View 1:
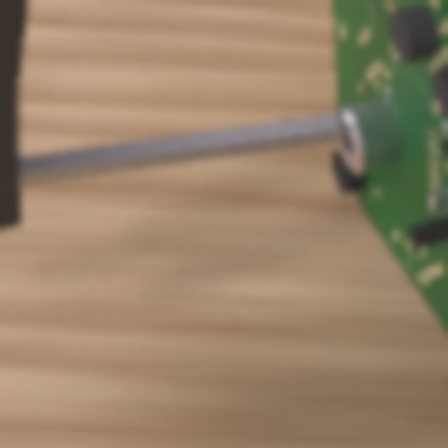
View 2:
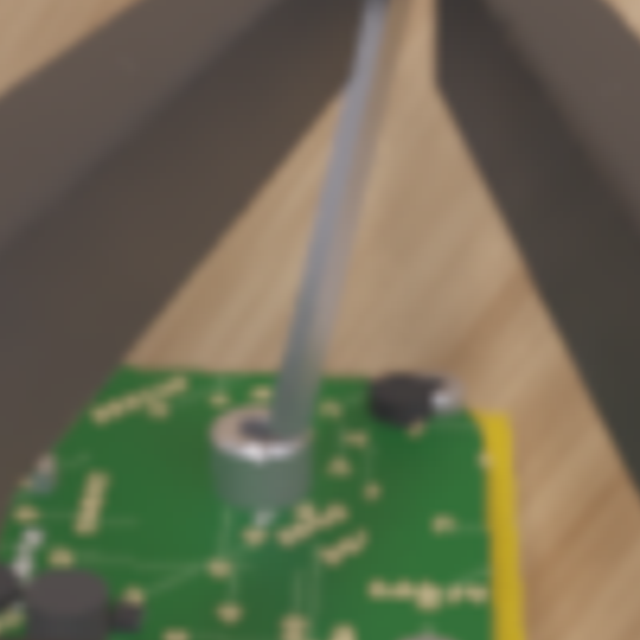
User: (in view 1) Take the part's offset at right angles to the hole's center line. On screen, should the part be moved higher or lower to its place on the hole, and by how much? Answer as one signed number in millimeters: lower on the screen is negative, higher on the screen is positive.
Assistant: -2.3 mm
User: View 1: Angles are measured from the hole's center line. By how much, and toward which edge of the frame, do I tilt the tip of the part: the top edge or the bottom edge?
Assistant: 8.5° toward the top edge
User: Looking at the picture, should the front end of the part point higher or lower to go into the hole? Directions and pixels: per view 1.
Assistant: higher
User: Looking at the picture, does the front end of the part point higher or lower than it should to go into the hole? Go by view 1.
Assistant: lower
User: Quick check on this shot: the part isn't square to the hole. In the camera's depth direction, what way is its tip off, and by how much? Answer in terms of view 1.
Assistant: Toward the camera, 7.8°
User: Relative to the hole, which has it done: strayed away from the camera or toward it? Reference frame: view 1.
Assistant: away
